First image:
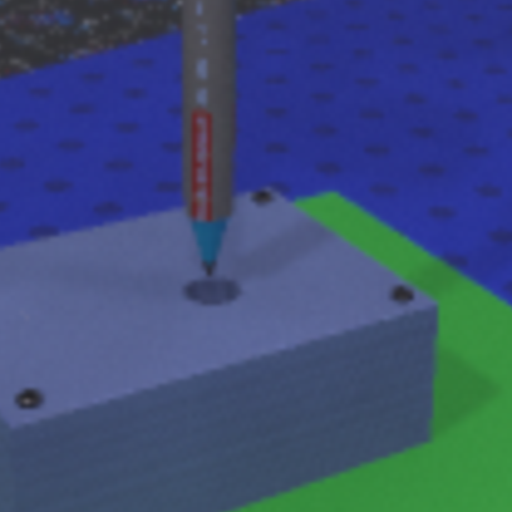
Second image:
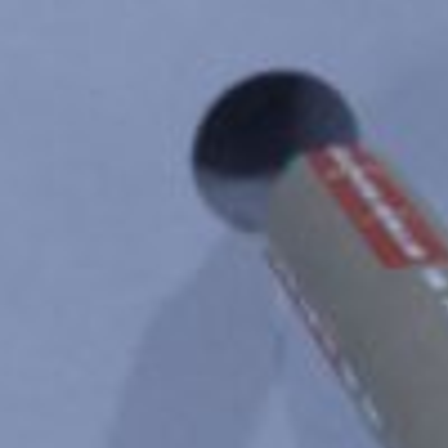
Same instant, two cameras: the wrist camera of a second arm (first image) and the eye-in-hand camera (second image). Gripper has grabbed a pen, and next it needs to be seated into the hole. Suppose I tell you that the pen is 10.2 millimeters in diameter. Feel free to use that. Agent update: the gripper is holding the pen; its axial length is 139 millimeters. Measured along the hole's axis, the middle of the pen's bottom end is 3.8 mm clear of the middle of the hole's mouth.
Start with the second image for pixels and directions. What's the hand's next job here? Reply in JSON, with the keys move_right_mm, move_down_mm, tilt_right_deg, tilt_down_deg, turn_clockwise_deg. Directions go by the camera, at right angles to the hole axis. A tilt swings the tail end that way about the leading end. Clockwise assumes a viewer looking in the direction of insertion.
{"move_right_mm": -0.6, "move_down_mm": 0.6, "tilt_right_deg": 0, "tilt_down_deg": 0, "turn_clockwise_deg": 0}

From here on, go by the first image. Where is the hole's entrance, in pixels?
[213, 291]

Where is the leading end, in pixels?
[209, 274]

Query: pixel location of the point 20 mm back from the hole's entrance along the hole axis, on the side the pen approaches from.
[213, 201]

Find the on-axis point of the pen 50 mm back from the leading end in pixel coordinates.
[208, 41]

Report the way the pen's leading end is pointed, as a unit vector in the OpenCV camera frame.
[-0.04, 0.94, 0.34]

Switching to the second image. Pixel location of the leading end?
[295, 161]

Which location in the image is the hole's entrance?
[276, 154]

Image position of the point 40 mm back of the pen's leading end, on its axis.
[436, 362]

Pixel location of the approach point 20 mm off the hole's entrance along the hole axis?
[334, 243]

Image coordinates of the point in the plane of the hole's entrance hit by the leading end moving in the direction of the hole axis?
[284, 145]

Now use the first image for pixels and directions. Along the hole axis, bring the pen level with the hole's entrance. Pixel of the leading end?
[209, 291]
